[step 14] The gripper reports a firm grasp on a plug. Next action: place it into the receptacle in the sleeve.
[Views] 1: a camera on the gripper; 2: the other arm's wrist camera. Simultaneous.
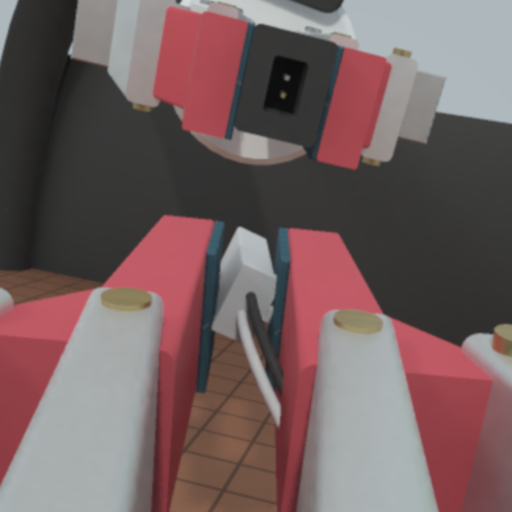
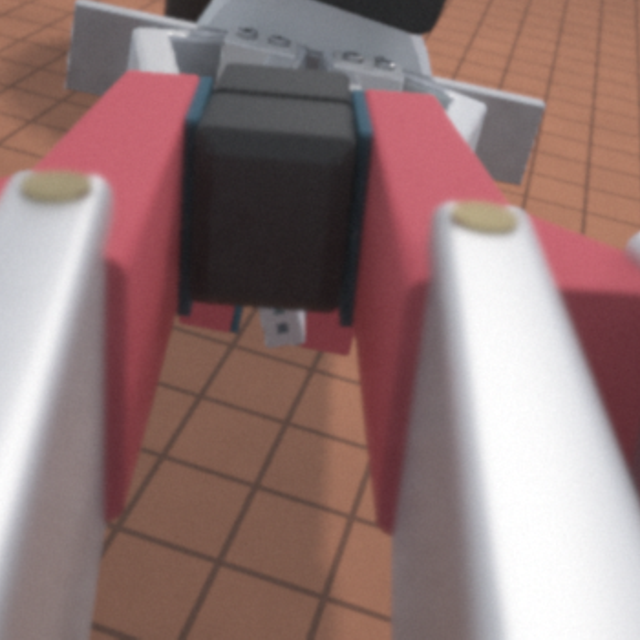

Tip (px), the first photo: [241, 255]
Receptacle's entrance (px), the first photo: [285, 87]
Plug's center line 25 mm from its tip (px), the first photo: [246, 304]
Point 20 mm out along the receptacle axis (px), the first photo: [290, 95]
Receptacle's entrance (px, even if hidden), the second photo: [281, 142]
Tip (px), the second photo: [280, 318]
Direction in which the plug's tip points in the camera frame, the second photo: [0.05, 0.40, -0.92]
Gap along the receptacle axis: 0.0093 m
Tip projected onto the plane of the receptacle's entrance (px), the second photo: [276, 354]
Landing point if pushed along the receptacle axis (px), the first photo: [242, 240]
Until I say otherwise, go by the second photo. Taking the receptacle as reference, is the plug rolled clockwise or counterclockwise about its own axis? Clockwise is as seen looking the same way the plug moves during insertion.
Clockwise
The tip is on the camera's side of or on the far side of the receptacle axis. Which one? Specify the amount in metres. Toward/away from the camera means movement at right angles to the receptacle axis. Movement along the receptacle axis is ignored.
Far side, 0.0282 m
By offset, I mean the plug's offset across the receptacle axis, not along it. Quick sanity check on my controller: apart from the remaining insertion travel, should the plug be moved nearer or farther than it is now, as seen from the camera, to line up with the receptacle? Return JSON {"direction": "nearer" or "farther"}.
{"direction": "nearer"}
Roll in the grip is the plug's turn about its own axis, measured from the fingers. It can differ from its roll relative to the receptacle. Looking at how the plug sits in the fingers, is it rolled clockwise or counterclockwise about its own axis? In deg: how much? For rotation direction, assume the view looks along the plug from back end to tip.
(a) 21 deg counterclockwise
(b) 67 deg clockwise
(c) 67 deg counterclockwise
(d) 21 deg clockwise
d
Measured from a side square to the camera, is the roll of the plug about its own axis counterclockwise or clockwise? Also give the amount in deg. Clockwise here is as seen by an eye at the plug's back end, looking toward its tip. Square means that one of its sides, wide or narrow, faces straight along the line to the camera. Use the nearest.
Clockwise, 11 deg
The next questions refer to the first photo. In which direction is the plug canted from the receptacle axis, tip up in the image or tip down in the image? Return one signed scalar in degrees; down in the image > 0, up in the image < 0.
1
